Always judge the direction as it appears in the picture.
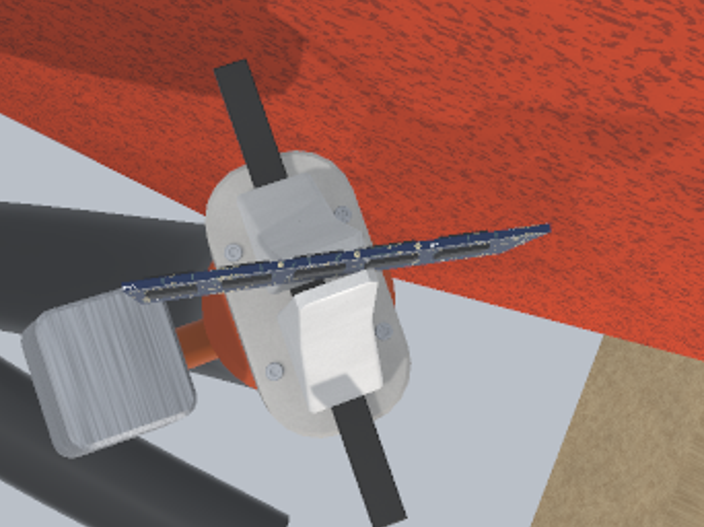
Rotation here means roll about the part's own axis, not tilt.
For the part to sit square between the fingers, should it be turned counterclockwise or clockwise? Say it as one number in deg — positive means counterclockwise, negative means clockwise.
12
